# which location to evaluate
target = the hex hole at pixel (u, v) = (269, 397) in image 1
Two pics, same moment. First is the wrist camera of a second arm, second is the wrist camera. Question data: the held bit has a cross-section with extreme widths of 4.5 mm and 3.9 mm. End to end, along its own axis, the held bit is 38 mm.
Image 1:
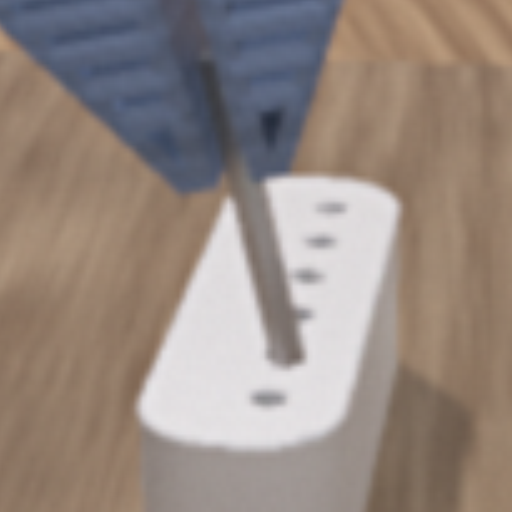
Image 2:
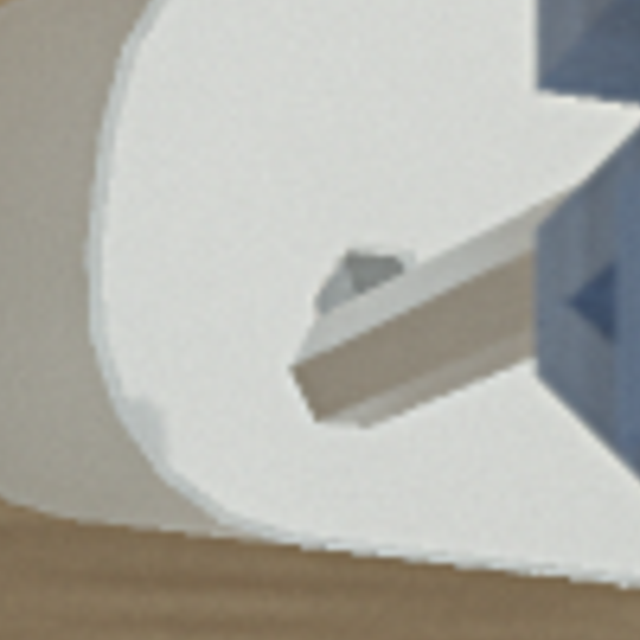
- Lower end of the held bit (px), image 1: (289, 362)
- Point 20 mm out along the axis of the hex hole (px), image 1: (267, 242)
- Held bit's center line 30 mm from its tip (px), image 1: (231, 118)
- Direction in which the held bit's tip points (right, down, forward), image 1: [0.19, 0.86, 0.47]
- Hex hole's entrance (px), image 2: (372, 308)
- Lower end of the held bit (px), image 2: (339, 375)
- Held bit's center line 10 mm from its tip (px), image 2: (477, 310)
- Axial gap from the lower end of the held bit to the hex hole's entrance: 7.1 mm
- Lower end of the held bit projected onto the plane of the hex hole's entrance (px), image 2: (257, 375)
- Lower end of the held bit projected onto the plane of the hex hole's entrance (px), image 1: (290, 416)
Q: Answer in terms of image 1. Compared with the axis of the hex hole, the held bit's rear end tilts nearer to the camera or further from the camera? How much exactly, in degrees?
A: Further, 2°
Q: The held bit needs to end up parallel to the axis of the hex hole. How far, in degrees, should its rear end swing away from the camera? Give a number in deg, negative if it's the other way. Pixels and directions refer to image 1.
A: -2
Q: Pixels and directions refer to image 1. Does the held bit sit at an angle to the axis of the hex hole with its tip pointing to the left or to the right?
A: Right
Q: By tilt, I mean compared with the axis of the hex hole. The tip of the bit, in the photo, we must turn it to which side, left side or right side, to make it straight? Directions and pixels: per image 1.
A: left
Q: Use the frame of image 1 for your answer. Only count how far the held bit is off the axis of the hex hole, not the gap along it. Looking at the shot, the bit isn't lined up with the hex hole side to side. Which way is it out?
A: Right
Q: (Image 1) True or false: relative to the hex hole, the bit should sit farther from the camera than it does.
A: True
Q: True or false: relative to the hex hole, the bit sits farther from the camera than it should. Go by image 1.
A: False
